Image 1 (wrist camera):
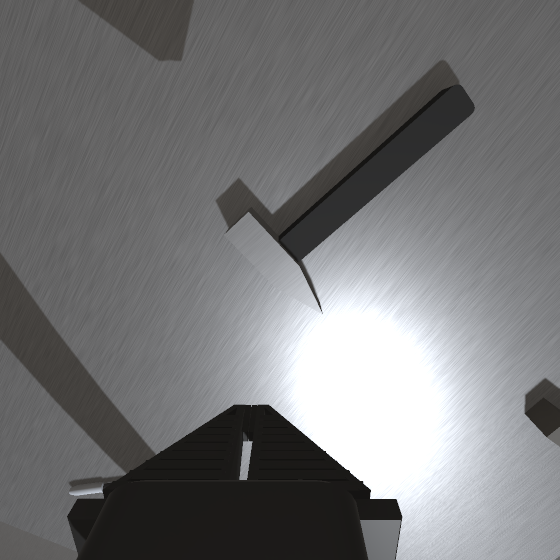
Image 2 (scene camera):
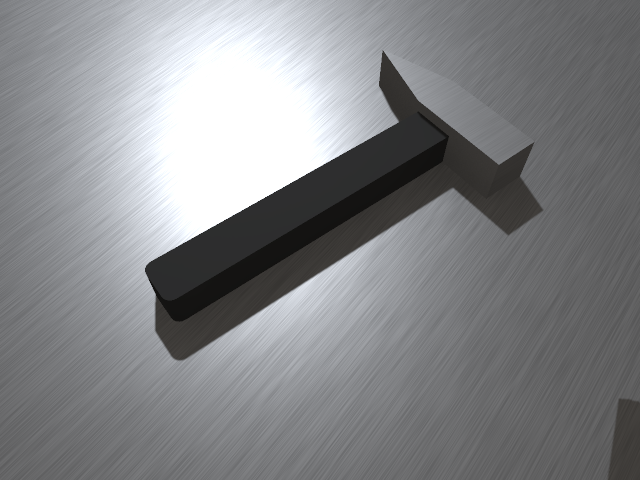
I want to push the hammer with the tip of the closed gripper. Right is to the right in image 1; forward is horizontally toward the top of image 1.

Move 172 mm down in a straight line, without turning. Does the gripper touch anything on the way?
Yes.
